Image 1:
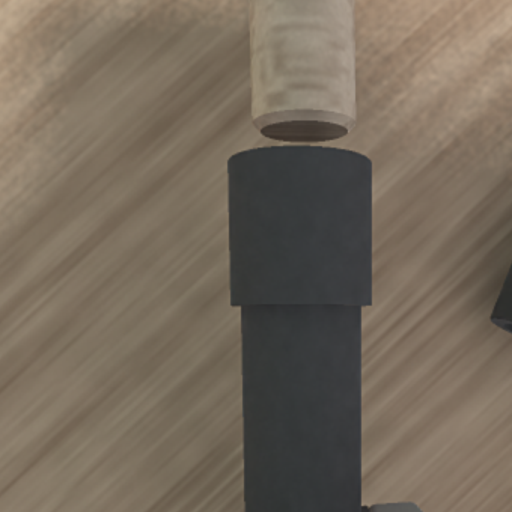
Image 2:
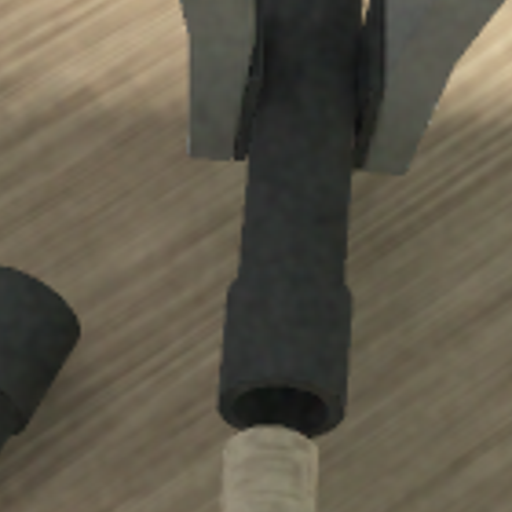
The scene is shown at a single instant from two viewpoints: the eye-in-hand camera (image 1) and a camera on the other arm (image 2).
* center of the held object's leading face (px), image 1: (300, 161)
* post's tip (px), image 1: (304, 132)
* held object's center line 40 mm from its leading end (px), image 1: (302, 449)
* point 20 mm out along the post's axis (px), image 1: (307, 276)
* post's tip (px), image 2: (271, 445)
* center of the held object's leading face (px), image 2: (280, 410)
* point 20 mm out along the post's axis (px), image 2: (279, 330)
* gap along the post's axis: 4.6 mm
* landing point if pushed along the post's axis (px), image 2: (279, 437)
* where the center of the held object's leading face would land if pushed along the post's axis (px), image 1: (299, 127)
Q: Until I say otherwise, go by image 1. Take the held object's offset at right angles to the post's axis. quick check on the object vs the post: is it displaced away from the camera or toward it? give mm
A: toward the camera, 2.6 mm
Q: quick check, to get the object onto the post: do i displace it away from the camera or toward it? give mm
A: away from the camera, 2.6 mm
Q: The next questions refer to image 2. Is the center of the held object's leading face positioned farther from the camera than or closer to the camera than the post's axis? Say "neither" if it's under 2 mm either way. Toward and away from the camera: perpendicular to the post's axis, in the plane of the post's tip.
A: closer
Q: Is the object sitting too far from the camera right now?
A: No
